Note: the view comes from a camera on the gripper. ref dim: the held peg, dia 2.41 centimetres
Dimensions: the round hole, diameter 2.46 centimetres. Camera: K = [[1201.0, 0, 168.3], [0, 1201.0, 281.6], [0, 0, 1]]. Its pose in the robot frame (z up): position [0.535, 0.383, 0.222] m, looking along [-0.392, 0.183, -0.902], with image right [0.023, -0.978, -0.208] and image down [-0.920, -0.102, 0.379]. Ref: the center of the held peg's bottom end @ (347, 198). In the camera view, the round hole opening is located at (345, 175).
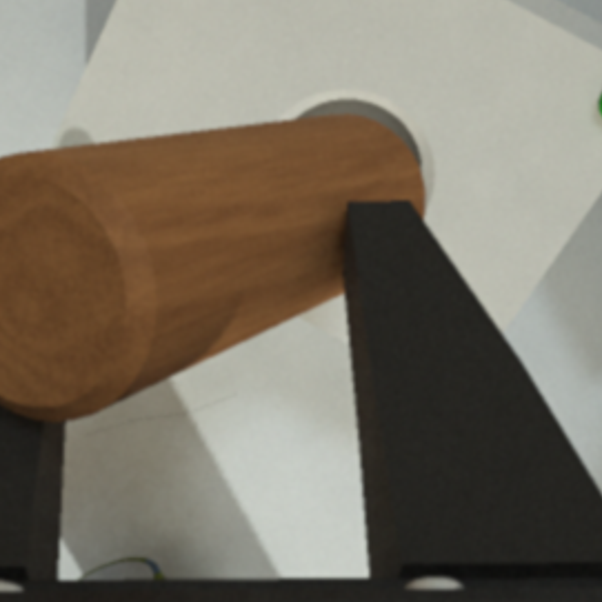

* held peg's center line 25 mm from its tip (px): (276, 219)
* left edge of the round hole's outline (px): (272, 158)
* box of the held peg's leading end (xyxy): [281, 126, 416, 268]
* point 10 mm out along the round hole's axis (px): (340, 194)
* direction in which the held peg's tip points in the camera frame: [0.48, -0.16, 0.86]
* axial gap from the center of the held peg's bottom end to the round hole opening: 25.3 mm
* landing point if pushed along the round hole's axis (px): (359, 148)
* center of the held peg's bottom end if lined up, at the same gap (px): (332, 227)
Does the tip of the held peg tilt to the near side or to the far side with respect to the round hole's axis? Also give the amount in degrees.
8 deg to the far side
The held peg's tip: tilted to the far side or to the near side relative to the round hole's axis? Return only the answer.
far side
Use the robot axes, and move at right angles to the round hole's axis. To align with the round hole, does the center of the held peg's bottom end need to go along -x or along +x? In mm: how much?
4.7 mm -x
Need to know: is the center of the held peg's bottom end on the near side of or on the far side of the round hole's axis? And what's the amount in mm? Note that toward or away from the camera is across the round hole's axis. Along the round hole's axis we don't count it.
4.9 mm to the near side
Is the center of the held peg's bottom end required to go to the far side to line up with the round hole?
yes
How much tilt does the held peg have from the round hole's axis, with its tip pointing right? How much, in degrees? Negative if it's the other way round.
19
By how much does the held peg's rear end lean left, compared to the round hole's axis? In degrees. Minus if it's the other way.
19
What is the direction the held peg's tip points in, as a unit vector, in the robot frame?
[-0.17, -0.30, -0.94]
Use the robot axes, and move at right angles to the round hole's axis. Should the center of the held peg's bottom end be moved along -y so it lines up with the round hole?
no
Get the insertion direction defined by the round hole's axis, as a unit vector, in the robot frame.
[0.00, 0.00, -1.00]
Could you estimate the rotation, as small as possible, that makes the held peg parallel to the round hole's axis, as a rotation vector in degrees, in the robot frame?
[18, -10, 0]
